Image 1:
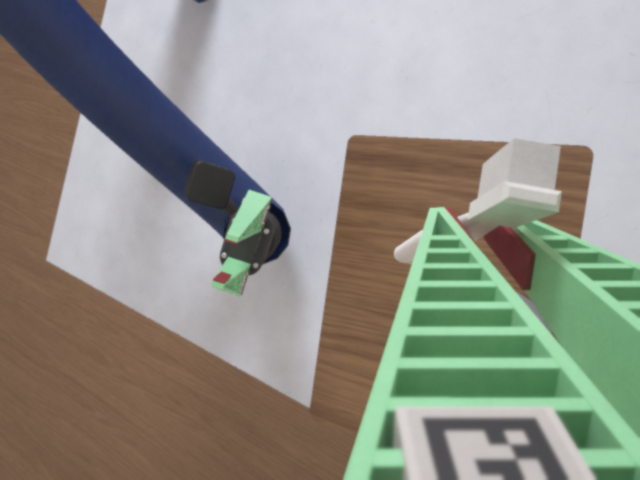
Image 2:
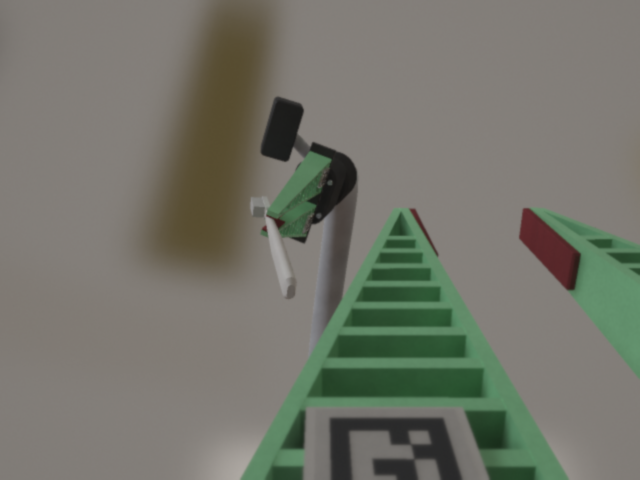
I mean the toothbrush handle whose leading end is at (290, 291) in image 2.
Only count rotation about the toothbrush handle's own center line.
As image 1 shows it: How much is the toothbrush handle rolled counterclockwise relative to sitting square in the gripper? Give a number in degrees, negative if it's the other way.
-10
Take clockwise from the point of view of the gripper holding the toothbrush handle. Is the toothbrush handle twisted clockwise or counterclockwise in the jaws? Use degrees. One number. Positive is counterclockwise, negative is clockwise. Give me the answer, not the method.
-10
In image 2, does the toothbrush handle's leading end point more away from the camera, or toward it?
toward
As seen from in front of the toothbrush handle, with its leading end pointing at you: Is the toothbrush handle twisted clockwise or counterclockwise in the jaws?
counterclockwise
